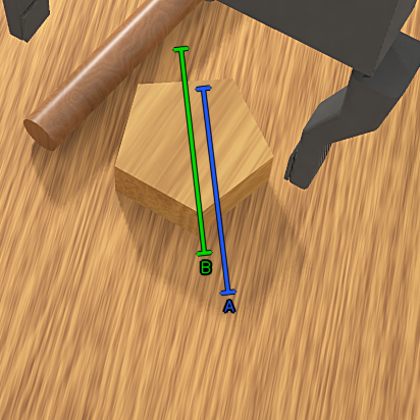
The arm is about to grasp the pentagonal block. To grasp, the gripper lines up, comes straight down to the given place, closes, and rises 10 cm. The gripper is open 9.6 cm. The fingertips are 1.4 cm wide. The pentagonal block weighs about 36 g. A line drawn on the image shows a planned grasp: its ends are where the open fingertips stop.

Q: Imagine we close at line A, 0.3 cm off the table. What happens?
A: It's held firmly, and lifts cleanly.
